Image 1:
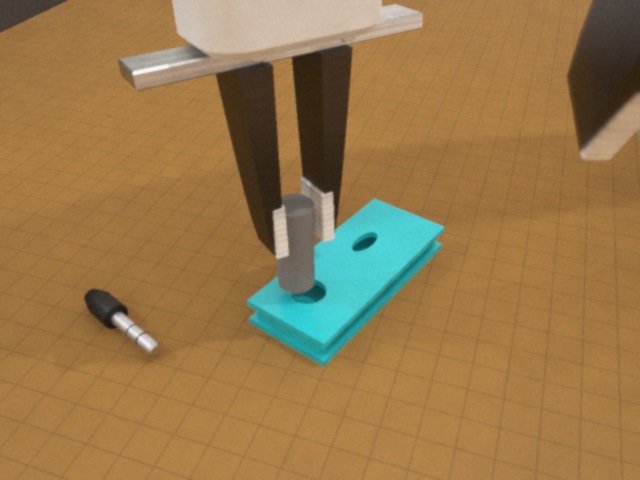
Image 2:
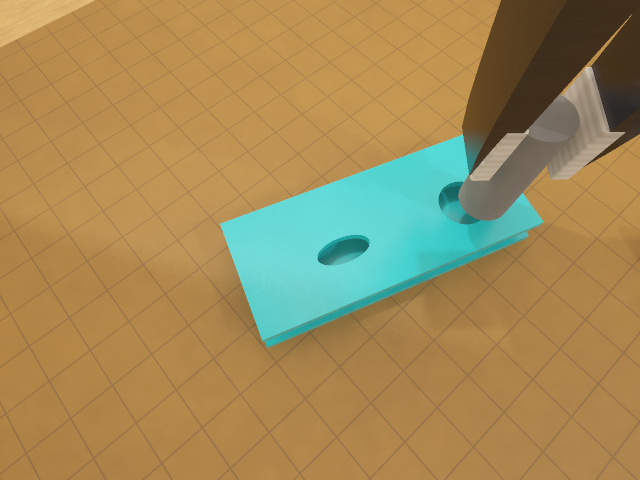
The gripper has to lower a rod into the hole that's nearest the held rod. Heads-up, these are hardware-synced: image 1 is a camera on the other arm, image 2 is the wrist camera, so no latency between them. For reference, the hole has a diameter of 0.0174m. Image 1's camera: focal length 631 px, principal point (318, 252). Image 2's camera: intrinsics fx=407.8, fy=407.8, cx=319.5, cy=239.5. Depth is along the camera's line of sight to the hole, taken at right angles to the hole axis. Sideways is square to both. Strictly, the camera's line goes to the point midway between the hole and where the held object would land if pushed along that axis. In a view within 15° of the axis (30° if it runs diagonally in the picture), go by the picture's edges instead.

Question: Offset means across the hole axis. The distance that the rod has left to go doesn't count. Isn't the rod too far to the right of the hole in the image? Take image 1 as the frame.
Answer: No
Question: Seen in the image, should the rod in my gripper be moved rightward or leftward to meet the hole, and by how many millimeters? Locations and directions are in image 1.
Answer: Rightward, 5.0 mm
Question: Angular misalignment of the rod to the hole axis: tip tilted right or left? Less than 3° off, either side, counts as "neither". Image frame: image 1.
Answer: neither
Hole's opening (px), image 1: (307, 290)
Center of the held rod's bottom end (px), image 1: (296, 281)
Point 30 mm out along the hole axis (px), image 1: (306, 239)
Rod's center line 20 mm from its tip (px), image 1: (295, 246)
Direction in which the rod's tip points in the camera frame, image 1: [0.00, 0.78, 0.62]
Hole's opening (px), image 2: (463, 202)
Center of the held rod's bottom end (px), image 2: (483, 198)
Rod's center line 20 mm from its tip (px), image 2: (508, 164)
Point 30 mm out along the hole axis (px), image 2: (496, 151)
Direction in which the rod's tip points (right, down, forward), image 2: [0.00, 0.40, 0.91]
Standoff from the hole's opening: 6.3 mm
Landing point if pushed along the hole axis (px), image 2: (476, 207)
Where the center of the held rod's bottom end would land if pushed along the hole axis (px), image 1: (296, 291)
